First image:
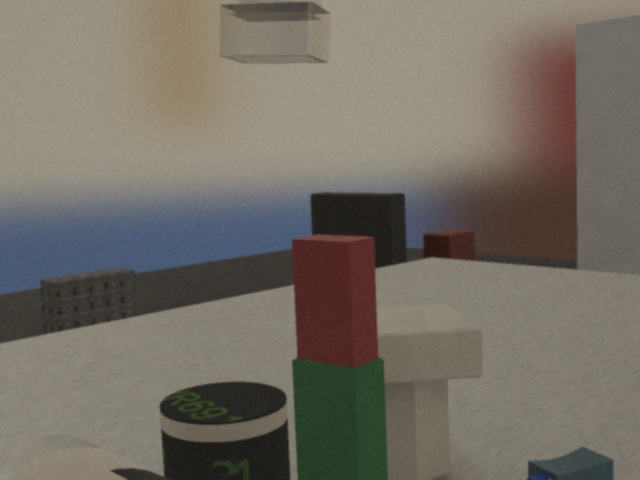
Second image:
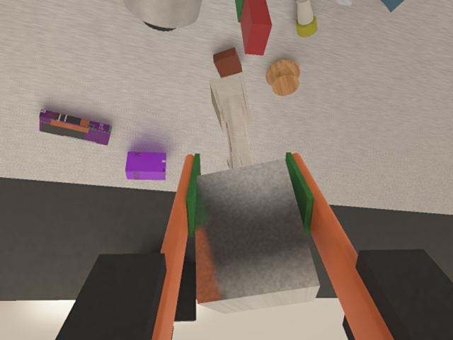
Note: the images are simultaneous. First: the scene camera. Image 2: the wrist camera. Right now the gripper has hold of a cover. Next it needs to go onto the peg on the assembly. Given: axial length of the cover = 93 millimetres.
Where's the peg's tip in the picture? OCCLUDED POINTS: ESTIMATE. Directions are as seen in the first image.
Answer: (332, 238)

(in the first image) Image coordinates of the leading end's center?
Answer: (275, 59)

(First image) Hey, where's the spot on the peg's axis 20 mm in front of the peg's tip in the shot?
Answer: (329, 165)

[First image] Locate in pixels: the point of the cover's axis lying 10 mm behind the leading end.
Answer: (276, 18)

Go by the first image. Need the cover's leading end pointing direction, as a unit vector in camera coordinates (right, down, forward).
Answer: [-0.03, 1.00, 0.09]

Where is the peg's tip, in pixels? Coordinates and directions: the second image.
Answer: (258, 40)

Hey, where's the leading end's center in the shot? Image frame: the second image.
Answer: (230, 94)

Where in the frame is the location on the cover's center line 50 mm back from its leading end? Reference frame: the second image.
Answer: (245, 186)

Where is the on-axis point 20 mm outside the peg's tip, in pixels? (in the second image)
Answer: (262, 62)

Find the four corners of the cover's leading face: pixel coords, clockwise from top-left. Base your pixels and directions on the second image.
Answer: (208, 79), (243, 71), (250, 106), (220, 113)

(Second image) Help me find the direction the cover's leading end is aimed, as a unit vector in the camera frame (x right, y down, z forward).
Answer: [-0.11, -0.86, 0.50]

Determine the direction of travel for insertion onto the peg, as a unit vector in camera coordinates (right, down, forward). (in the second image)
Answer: [-0.06, -0.83, 0.55]

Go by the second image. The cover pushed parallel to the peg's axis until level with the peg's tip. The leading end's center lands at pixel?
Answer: (225, 35)

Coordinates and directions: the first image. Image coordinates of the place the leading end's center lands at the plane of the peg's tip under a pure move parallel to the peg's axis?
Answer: (283, 246)

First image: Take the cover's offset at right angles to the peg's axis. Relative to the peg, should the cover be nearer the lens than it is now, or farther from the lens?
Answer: Farther

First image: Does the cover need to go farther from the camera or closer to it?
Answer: Farther from the camera, by 14.5 mm.

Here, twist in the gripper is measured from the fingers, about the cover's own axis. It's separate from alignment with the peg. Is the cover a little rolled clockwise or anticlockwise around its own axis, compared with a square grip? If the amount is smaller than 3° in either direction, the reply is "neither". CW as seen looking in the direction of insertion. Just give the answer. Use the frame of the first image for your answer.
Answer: anticlockwise

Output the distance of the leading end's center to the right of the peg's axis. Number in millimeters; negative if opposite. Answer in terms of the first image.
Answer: -13.0

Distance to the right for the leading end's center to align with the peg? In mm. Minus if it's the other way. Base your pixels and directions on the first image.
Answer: 13.0

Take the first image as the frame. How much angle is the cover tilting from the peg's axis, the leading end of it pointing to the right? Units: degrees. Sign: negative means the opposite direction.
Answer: -4.0

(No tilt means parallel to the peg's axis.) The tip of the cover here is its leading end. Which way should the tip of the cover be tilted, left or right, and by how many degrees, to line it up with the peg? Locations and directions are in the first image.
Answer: Right, 4.0 degrees

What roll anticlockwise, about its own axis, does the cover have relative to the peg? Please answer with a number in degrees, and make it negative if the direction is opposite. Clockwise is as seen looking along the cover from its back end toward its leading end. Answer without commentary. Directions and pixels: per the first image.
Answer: 20.7
